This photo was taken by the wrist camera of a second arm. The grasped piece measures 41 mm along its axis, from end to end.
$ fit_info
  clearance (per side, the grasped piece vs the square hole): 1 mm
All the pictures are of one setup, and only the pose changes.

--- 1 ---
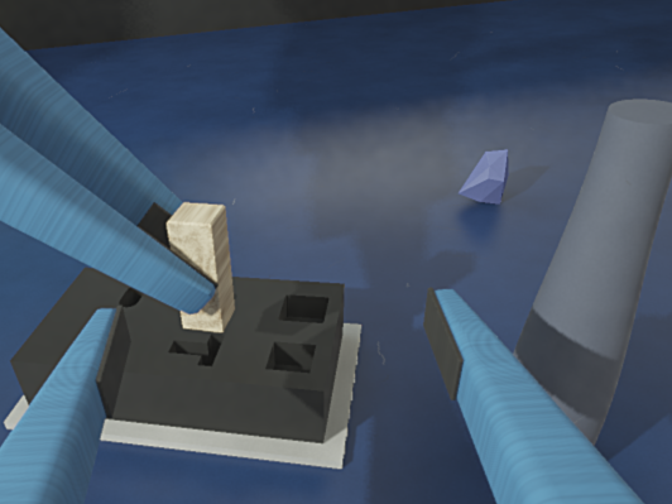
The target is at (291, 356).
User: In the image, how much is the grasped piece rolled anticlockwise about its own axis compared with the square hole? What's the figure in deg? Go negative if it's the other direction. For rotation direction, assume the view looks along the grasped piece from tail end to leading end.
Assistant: -2.9

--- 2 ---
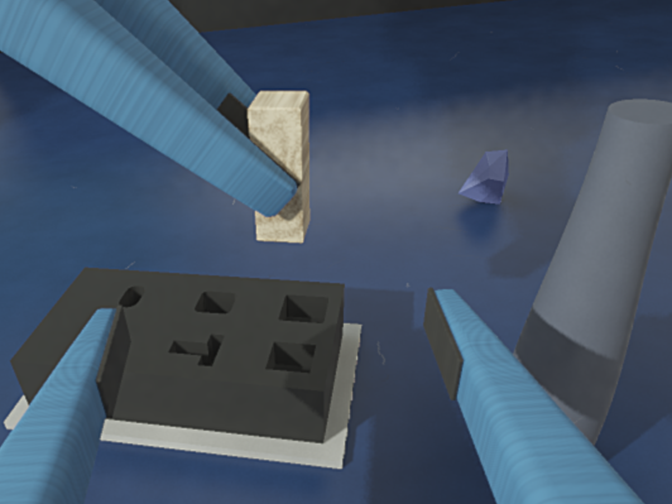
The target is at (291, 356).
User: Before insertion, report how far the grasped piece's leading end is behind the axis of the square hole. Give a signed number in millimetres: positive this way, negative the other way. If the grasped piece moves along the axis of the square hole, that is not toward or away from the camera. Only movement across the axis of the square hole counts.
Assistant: 0.1
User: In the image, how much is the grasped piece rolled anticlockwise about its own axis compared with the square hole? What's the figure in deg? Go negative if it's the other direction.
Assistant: 0.0
